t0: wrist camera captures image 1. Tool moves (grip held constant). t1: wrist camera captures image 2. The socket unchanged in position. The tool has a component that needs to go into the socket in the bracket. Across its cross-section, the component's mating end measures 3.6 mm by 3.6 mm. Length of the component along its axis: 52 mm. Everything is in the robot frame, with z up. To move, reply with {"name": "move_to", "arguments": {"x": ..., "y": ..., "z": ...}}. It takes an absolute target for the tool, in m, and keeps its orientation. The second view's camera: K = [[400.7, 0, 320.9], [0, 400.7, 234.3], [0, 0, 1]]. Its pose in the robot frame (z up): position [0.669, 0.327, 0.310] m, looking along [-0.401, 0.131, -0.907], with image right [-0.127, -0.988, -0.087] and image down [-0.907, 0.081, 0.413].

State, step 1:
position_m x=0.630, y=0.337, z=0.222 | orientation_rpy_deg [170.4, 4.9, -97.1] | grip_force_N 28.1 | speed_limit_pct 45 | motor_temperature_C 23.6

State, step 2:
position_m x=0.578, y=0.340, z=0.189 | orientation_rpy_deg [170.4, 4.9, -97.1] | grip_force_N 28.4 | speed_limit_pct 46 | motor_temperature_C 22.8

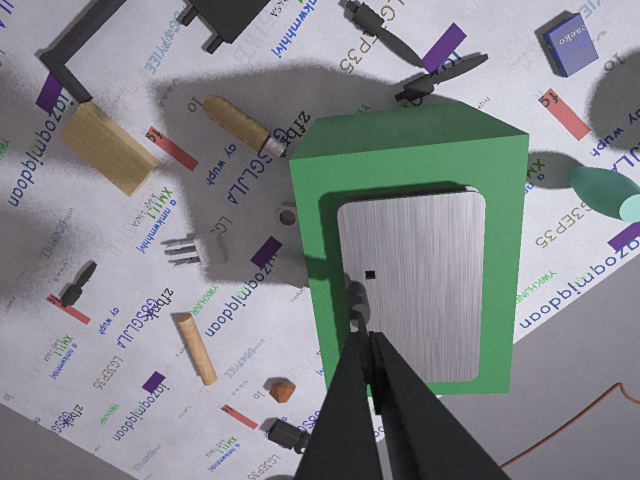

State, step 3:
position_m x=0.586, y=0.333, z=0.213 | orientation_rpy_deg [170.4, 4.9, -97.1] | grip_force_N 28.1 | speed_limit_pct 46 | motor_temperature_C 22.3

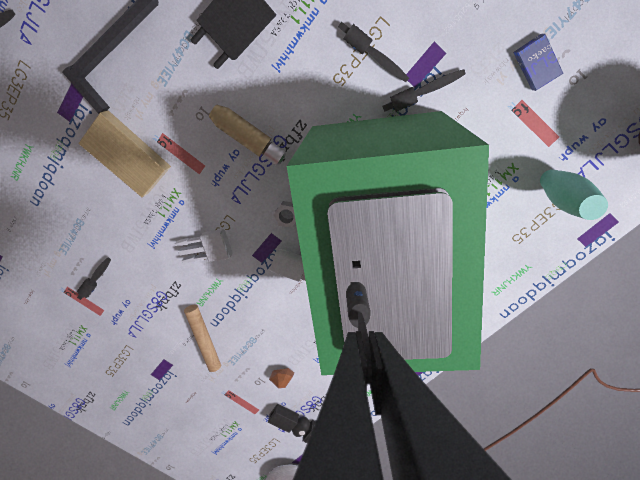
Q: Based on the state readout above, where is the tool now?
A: x=0.586, y=0.333, z=0.213

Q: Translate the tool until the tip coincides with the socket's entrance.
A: {"name": "move_to", "arguments": {"x": 0.582, "y": 0.333, "z": 0.189}}

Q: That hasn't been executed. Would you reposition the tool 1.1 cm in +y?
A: {"name": "move_to", "arguments": {"x": 0.586, "y": 0.344, "z": 0.213}}
